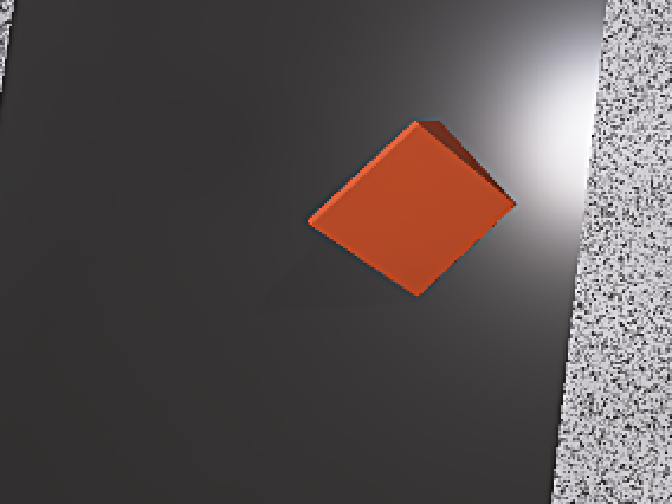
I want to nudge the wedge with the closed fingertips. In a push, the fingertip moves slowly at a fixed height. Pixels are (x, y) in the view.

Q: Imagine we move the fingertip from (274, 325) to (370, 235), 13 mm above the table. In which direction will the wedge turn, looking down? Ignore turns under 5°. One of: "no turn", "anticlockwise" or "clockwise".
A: no turn
